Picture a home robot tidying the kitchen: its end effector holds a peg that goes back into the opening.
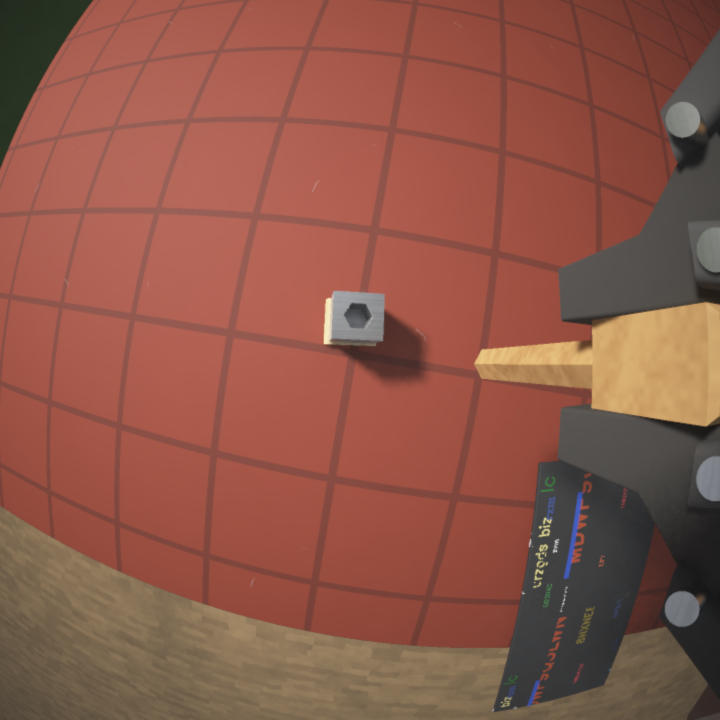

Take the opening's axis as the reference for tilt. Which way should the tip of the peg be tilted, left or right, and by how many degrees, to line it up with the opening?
Left, 2 degrees
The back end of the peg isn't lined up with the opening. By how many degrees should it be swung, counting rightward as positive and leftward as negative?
+2°
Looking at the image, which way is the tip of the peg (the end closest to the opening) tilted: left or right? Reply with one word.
right
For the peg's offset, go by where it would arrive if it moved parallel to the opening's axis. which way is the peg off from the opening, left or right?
right
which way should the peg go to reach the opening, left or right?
left
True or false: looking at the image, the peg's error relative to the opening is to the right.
True
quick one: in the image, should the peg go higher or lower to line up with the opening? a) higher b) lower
a
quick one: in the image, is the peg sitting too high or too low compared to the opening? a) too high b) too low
b
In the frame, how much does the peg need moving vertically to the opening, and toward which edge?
17 mm, toward the top edge
